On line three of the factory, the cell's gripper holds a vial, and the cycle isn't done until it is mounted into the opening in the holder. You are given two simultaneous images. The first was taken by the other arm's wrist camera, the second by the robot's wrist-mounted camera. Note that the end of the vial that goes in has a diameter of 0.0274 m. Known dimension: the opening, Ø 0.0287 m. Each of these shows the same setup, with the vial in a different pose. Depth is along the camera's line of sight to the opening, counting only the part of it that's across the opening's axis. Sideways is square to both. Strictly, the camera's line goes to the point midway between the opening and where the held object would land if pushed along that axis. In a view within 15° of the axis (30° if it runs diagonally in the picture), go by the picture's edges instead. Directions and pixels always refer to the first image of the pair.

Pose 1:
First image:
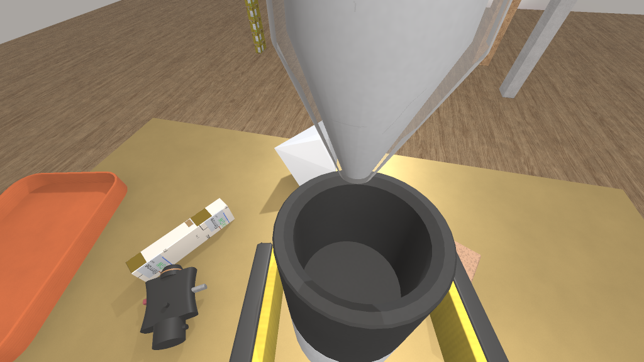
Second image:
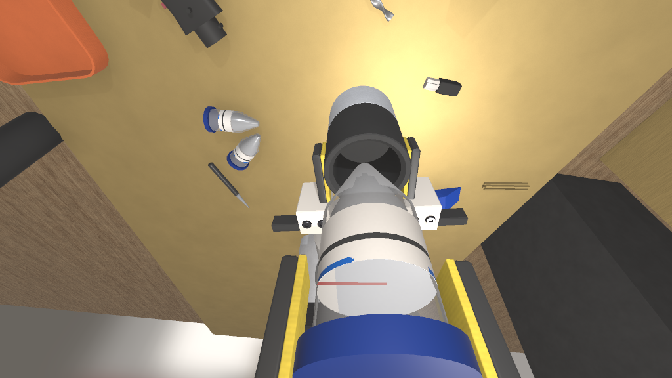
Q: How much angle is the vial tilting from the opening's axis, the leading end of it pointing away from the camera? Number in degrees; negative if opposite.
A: 0
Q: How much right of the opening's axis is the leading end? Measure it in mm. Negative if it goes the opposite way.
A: -3
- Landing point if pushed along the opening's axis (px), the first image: (352, 199)

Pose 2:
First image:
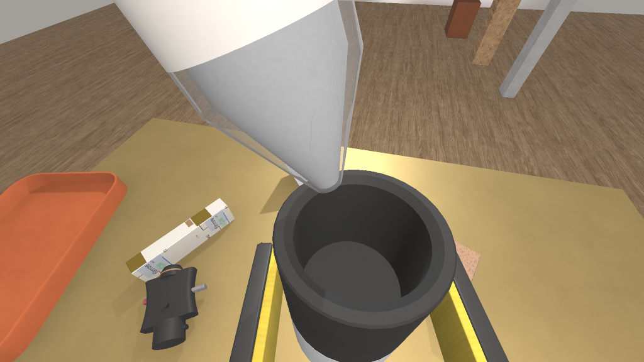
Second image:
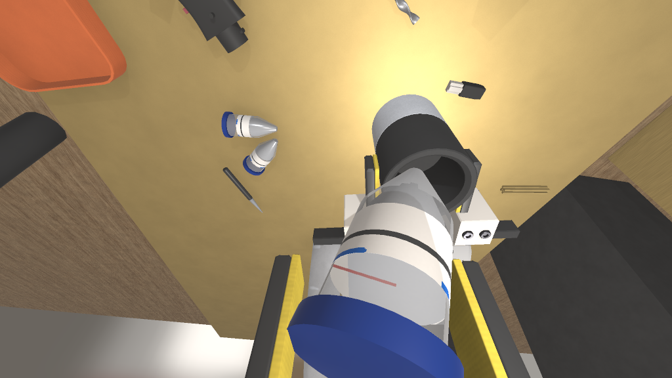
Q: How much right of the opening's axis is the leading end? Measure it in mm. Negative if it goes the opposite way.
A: -8
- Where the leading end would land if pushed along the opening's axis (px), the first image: (327, 192)

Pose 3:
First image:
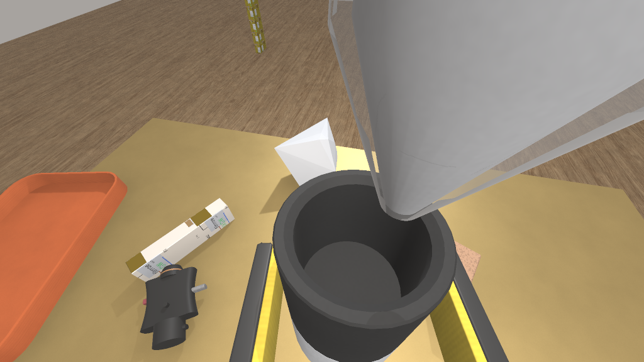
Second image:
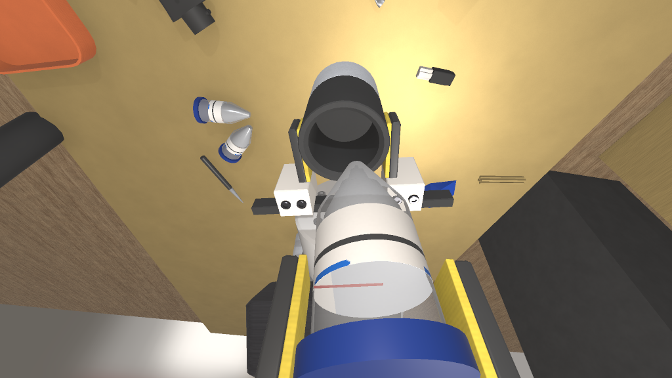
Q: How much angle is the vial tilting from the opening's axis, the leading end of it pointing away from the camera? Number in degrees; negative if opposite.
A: 1
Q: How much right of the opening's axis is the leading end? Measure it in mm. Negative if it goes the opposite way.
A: 5
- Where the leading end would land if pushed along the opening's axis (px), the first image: (387, 240)

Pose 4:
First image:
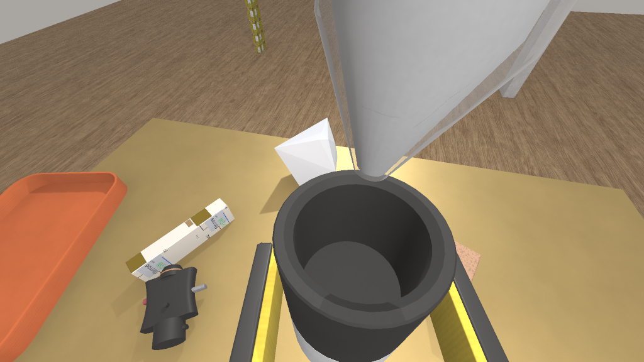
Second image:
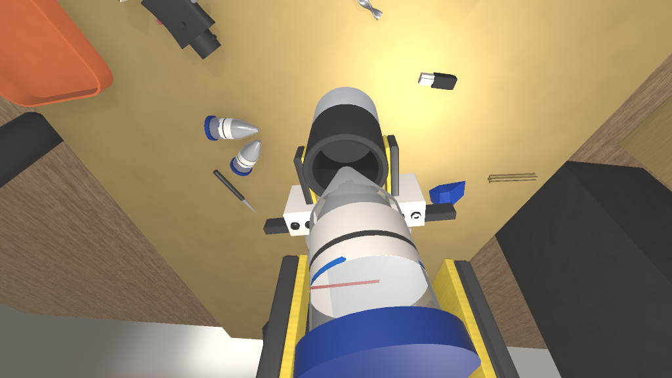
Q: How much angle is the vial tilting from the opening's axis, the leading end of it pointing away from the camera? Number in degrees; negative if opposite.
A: -3
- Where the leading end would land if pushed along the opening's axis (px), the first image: (364, 202)

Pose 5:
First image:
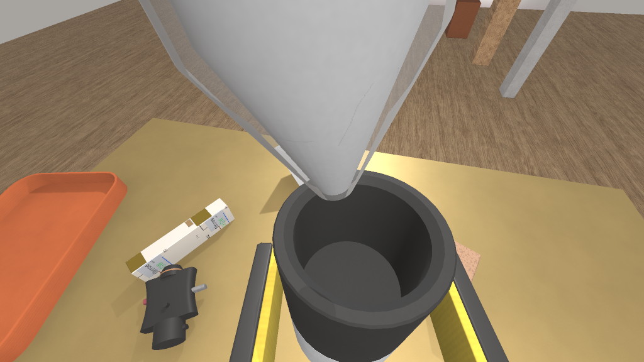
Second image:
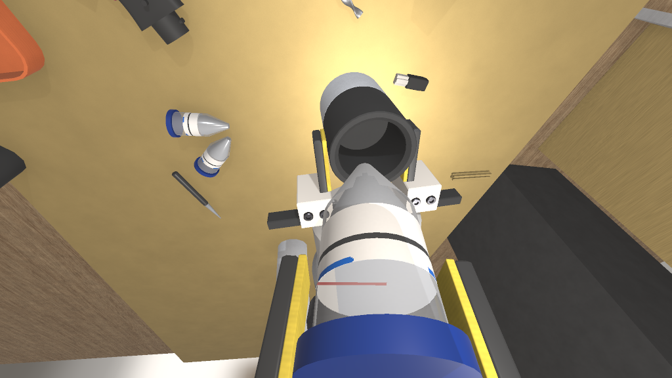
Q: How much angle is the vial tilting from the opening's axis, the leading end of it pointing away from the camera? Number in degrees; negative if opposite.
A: 2
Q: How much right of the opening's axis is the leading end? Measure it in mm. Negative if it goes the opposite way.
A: -6
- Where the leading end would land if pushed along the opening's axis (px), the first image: (332, 223)
